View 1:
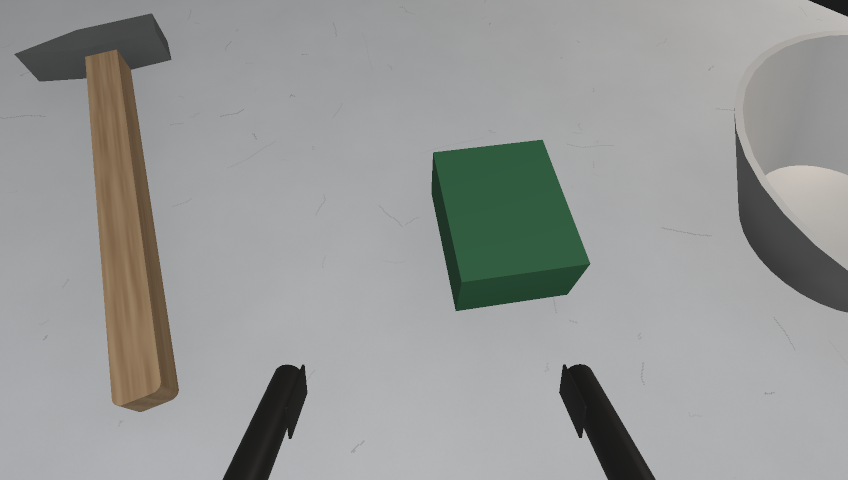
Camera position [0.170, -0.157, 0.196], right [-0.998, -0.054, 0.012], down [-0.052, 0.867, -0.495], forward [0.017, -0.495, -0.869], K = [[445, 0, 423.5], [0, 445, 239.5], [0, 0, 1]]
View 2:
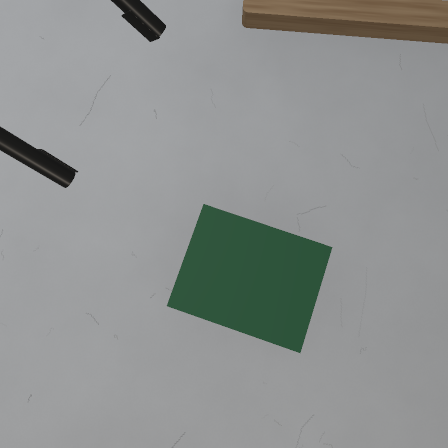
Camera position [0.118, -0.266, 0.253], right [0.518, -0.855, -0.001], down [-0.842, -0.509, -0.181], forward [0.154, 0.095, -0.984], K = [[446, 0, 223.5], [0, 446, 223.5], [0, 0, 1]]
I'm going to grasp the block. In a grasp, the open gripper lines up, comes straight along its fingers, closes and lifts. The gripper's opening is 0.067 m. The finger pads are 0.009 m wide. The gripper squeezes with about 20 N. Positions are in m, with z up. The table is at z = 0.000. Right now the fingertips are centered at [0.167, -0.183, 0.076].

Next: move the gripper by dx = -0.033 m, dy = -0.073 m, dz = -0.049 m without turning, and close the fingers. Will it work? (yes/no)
yes
